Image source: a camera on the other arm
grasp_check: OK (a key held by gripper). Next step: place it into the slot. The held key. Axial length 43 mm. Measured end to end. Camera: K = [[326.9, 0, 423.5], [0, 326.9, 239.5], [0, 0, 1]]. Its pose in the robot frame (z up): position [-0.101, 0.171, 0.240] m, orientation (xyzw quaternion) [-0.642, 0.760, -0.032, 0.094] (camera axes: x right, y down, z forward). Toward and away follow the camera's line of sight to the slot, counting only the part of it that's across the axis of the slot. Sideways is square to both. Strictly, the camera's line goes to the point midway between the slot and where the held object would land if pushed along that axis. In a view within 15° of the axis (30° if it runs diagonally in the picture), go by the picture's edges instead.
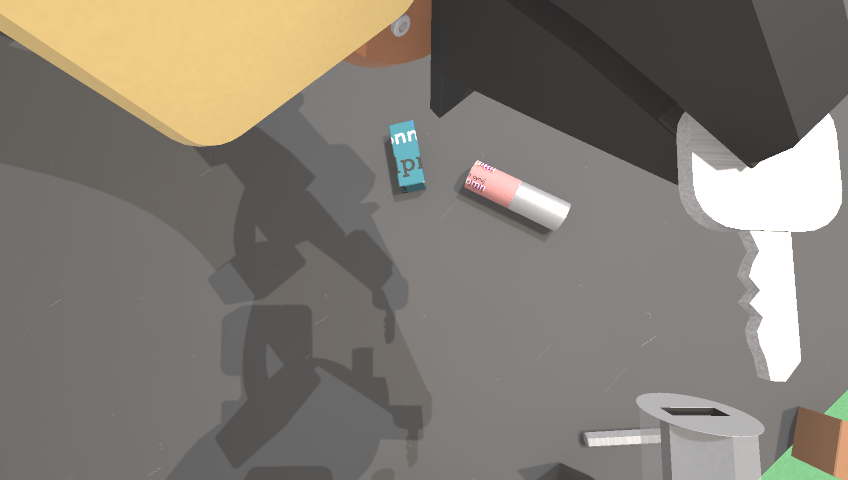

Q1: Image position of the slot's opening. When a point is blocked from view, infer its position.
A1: [694, 411]
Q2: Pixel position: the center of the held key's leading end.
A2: [771, 379]
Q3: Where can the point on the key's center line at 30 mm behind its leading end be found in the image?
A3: [757, 177]
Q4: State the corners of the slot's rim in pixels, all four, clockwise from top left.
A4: [659, 407], [714, 408], [731, 416], [672, 415]
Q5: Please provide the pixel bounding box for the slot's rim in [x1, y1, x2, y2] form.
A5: [659, 407, 731, 416]
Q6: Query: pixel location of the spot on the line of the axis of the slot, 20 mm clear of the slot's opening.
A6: [684, 260]
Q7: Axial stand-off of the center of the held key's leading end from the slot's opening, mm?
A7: 3.0 mm
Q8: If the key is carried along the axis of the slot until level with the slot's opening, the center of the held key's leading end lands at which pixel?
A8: [773, 400]
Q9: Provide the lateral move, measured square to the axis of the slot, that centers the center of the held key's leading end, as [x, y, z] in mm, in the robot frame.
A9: [2.0, 13.9, 5.3]
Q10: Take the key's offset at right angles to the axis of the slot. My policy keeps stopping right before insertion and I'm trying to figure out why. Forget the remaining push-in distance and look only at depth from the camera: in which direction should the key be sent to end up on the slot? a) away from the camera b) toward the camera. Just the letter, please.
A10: b
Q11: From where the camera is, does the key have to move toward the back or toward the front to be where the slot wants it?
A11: front
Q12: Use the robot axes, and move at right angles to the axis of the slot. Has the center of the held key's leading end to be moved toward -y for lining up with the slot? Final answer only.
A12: no
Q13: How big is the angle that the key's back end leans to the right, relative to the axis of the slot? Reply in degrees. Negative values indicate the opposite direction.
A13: 1
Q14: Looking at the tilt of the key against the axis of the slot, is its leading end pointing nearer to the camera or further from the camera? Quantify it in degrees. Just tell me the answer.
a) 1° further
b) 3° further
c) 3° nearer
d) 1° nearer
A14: c
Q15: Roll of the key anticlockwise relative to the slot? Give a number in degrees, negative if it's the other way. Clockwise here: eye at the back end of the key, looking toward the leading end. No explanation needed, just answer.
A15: 0
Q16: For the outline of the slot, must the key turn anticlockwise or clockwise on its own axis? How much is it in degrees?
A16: 0°
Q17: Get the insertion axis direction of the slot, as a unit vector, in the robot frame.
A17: [-0.98, 0.17, -0.09]
